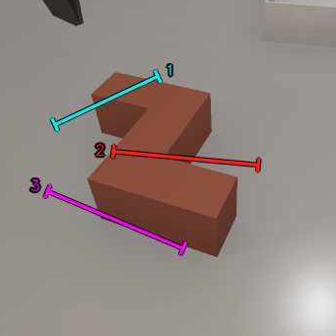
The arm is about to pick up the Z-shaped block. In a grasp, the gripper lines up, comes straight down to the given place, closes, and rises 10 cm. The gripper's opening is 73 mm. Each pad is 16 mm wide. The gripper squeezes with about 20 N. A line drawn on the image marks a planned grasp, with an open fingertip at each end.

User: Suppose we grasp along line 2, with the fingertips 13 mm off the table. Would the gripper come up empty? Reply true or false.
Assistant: false
